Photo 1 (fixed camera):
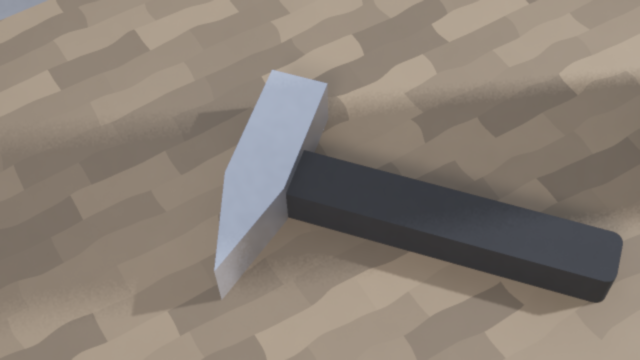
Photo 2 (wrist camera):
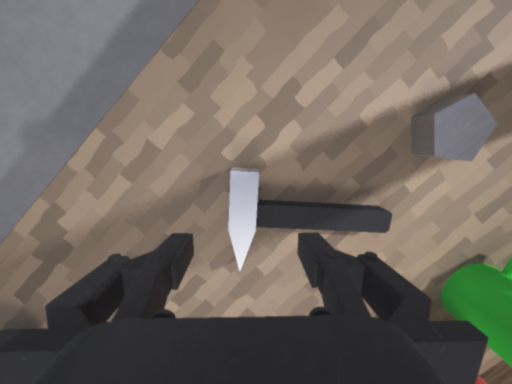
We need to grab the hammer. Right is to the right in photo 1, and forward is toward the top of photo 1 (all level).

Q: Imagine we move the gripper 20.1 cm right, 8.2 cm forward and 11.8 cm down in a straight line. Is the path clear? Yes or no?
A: Yes
